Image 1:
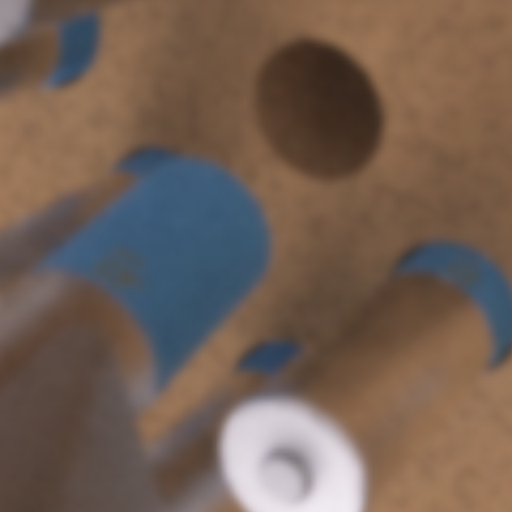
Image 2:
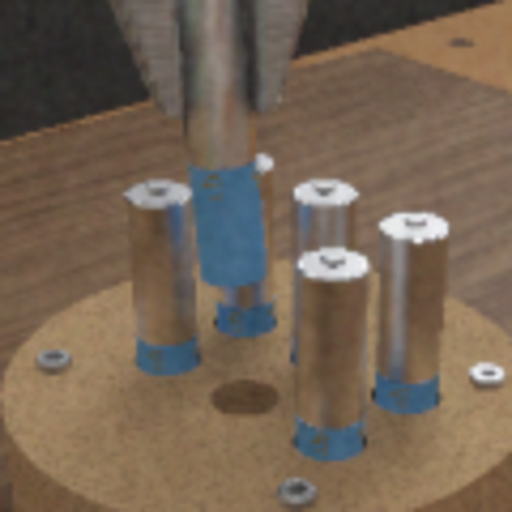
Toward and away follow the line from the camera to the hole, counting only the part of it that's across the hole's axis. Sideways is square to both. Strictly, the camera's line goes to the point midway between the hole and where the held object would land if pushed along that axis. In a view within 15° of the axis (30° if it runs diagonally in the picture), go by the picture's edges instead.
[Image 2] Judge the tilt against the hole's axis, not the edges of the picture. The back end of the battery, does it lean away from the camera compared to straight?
Yes

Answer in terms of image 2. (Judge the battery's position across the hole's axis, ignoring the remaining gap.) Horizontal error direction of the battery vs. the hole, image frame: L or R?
L

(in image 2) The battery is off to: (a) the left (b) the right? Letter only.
a

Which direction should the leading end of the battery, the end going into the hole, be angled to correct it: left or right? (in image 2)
left

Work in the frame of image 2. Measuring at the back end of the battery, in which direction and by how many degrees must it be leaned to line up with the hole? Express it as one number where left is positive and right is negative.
-4°

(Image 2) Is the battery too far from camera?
Yes
